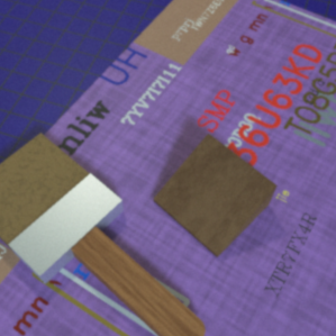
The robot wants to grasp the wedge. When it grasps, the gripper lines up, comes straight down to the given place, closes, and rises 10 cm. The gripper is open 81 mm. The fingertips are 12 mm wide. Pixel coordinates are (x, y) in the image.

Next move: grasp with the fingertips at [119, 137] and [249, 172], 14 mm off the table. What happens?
A finger hits the wedge on the way in.
